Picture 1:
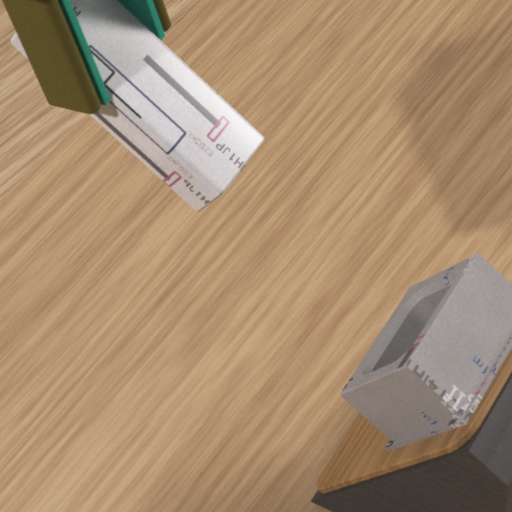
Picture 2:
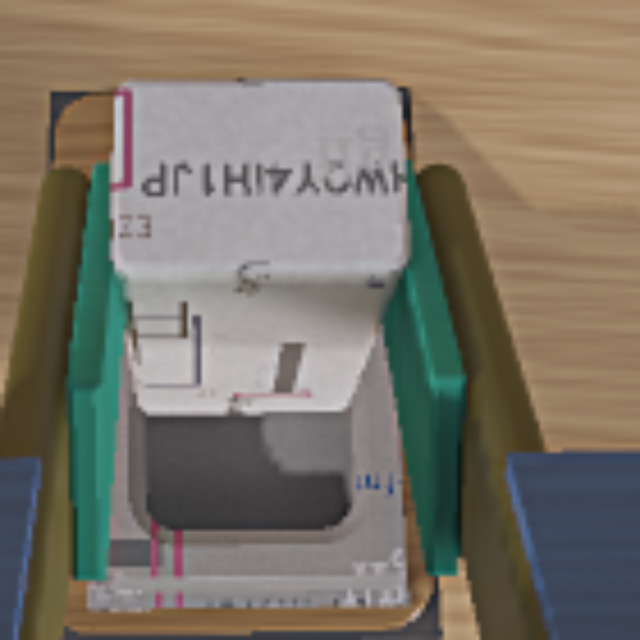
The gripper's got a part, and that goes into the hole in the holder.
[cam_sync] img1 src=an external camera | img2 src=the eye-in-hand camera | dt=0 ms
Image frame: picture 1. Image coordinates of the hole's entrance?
[407, 324]

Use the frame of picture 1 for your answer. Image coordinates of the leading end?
[231, 175]

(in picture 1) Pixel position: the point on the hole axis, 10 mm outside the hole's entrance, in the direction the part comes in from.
[381, 299]

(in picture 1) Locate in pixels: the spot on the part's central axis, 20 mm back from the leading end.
[173, 122]

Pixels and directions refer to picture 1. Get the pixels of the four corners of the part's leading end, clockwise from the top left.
[241, 157], [265, 139], [222, 194], [198, 212]

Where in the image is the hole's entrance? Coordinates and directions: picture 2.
[248, 445]

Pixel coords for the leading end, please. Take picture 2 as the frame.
[242, 339]

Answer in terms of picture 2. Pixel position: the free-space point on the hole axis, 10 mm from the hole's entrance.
[250, 433]

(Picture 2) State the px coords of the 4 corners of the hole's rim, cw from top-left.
[144, 366], [350, 363], [357, 527], [143, 530]

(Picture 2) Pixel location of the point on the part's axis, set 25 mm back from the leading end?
[248, 285]

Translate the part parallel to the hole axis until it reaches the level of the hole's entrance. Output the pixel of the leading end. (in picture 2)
[235, 429]

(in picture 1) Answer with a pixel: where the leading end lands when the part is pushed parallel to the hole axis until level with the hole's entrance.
[400, 330]

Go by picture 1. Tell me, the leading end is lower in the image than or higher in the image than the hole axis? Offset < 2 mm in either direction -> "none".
lower

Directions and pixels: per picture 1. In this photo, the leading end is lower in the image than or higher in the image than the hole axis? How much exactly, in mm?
2.6 mm lower
